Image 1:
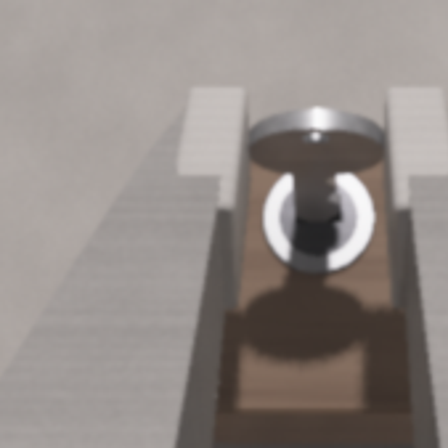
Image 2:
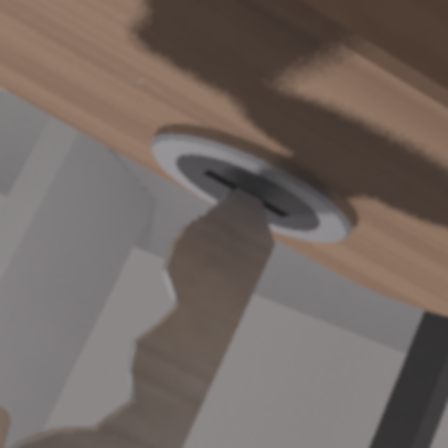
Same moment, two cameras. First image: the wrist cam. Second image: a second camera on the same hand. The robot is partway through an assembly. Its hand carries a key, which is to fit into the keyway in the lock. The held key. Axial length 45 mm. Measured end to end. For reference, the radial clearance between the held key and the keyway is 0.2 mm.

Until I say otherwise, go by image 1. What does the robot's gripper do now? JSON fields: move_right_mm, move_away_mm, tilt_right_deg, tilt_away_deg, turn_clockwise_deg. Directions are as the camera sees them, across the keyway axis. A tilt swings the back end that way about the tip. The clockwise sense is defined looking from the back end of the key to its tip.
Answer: {"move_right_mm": 0.0, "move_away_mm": 0.1, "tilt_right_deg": 0, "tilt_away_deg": 0, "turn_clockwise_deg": 0}

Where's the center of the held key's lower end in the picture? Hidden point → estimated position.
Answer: (318,216)

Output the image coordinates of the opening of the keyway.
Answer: (318,216)

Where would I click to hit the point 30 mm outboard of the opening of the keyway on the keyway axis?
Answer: (316,155)

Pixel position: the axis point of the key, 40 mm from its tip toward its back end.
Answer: (316,131)

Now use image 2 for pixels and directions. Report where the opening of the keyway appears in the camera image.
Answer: (246,193)

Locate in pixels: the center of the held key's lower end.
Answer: (246,195)

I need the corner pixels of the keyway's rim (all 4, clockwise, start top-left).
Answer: (201,172), (209,169), (291,215), (282,217)

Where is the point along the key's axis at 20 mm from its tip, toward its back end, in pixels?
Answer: (151,396)

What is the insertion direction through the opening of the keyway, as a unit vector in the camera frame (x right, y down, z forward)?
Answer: [0.43, -0.87, 0.23]

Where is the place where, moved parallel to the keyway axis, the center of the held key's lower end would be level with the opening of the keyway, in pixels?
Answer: (246,193)

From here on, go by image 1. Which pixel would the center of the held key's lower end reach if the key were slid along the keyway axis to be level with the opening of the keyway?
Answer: (318,216)
